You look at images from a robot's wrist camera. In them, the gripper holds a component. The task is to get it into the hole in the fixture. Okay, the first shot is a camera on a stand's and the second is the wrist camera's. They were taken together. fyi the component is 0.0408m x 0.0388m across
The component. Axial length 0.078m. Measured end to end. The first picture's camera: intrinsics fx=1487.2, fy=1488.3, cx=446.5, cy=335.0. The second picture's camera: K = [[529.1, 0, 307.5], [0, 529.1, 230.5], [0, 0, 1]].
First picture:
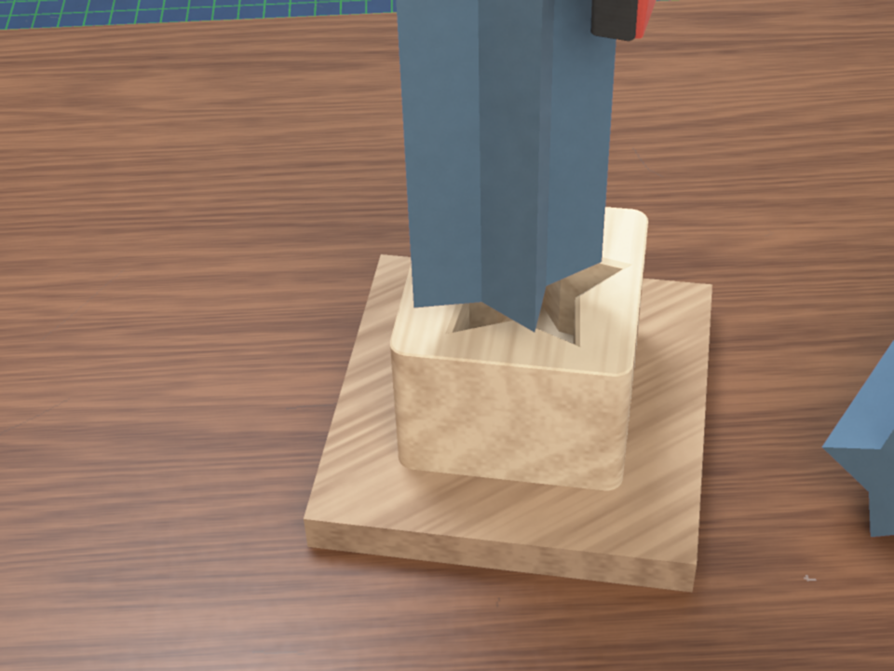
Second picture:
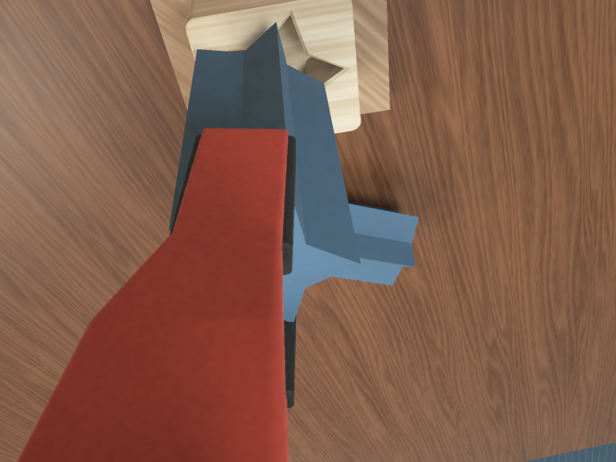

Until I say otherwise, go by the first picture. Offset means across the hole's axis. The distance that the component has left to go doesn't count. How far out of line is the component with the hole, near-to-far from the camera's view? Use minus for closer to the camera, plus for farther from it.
-6.4 mm
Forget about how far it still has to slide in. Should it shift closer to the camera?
No
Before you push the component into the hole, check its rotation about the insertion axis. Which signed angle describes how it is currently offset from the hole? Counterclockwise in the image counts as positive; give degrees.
-8°
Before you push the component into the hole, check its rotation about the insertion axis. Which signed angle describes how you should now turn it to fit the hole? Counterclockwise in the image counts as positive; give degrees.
+8°
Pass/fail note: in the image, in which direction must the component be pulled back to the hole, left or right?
Right
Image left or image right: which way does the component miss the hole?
Image left
